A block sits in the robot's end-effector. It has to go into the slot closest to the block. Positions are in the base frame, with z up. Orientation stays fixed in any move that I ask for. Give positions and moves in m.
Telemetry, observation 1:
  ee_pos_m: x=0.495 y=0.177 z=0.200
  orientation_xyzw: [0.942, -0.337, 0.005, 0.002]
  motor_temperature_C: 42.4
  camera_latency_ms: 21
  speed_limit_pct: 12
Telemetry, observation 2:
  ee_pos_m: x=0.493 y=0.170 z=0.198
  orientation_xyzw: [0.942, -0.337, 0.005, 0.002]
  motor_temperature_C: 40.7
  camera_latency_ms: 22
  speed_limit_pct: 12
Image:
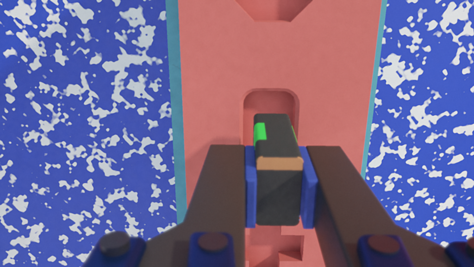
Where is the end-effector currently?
x=0.493 y=0.170 z=0.198
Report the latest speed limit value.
12%
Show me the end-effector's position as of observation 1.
x=0.495 y=0.177 z=0.200
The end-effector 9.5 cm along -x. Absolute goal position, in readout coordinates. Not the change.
x=0.398 y=0.170 z=0.198
